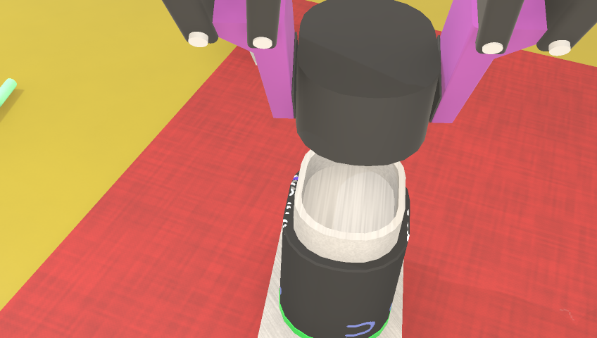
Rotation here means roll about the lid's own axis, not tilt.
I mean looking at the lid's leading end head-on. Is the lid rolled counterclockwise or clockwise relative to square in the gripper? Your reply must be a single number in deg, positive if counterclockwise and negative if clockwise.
0.1
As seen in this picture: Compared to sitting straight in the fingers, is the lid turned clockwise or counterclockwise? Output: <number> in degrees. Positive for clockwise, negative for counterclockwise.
0.1
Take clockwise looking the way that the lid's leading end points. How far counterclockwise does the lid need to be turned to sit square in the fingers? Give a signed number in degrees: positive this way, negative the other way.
0.1
